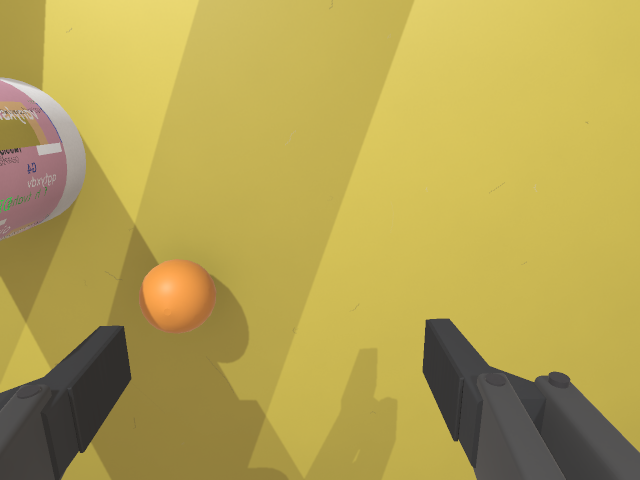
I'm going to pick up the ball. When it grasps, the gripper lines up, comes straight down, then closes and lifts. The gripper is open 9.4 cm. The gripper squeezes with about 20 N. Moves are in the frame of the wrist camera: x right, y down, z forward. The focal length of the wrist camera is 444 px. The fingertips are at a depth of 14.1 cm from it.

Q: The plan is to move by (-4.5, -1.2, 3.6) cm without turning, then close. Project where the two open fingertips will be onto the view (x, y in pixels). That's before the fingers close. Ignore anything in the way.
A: (53, 300) and (290, 295)

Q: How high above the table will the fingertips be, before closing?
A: 1.7 cm

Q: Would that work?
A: Yes

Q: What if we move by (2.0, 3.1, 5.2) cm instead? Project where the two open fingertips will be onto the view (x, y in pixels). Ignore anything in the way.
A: (226, 393) and (441, 387)

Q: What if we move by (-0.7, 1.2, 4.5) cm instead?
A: (156, 353) and (381, 348)
